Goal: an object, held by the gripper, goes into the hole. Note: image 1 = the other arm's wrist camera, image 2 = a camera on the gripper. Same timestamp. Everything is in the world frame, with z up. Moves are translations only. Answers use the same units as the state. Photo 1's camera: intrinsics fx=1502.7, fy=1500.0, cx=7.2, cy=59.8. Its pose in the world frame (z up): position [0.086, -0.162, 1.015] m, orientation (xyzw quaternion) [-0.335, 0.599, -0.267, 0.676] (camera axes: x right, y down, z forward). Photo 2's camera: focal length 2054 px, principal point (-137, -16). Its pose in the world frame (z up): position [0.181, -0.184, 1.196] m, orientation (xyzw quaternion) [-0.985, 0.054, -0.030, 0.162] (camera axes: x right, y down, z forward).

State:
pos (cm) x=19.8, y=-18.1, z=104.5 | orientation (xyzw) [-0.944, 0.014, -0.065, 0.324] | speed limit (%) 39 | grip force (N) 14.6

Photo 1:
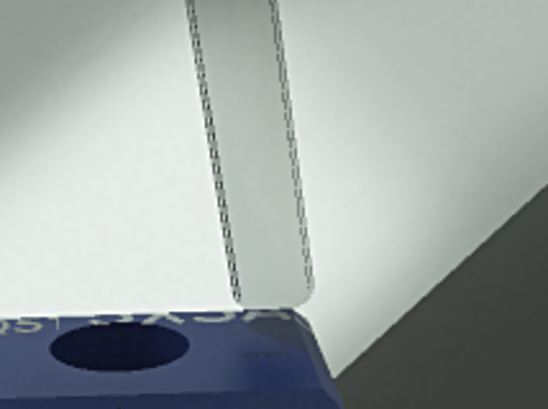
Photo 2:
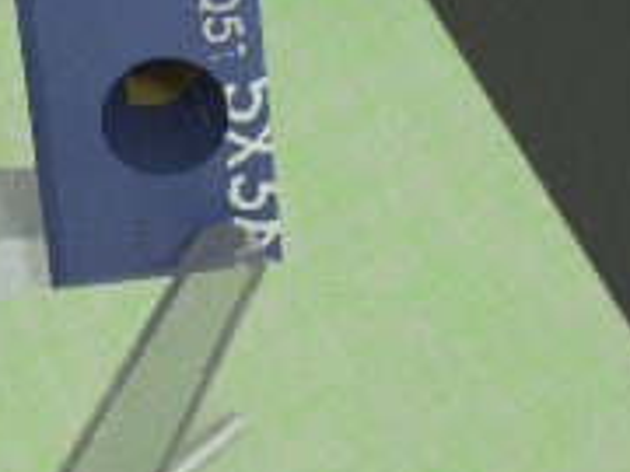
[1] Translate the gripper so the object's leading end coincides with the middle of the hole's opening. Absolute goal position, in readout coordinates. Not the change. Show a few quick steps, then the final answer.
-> Now at x=19.8, y=-18.1, z=104.5
Move by x=-0.5, y=1.4, z=0.5
x: 19.8 - 0.5 = 19.3
y: -18.1 + 1.4 = -16.7
z: 104.5 + 0.5 = 105.0
So: x=19.3, y=-16.7, z=105.0
